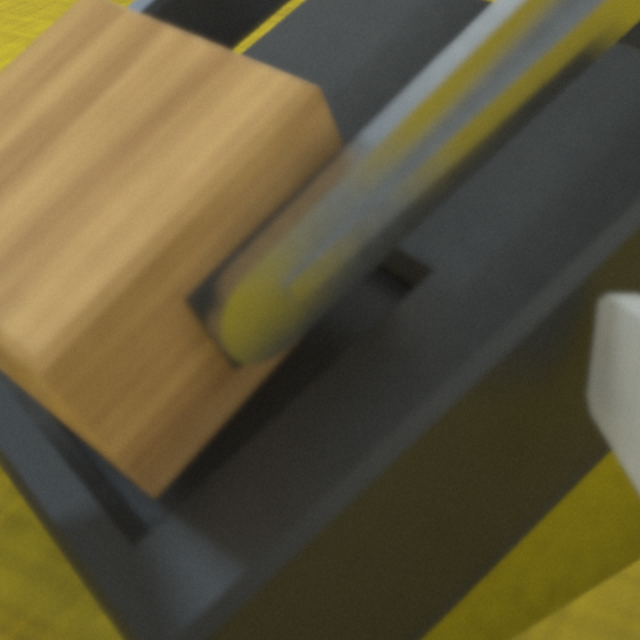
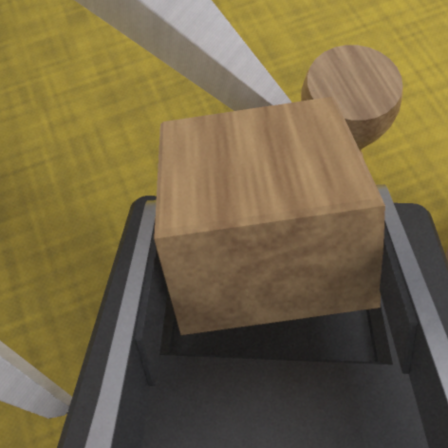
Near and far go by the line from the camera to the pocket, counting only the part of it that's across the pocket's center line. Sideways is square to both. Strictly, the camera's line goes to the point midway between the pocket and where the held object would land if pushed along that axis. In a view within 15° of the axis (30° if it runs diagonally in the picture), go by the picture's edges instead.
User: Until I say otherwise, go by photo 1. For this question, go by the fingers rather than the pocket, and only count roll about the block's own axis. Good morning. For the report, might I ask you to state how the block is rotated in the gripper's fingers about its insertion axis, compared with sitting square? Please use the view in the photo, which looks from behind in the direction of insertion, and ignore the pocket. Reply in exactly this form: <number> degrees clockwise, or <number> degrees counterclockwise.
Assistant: 4 degrees counterclockwise
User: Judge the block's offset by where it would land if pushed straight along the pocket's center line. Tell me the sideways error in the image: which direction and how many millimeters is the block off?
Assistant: Left, 1 mm
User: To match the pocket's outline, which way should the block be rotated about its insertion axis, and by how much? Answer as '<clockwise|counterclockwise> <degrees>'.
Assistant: clockwise 7
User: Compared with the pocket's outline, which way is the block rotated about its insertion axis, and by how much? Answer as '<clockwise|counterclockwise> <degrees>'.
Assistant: counterclockwise 7
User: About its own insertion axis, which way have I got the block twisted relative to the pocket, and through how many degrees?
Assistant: Counterclockwise, through 7 degrees.
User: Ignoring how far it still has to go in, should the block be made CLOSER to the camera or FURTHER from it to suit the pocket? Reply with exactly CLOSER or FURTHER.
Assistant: FURTHER
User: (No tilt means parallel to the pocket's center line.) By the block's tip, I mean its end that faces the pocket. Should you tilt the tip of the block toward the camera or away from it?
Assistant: toward
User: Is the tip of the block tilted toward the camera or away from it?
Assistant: away
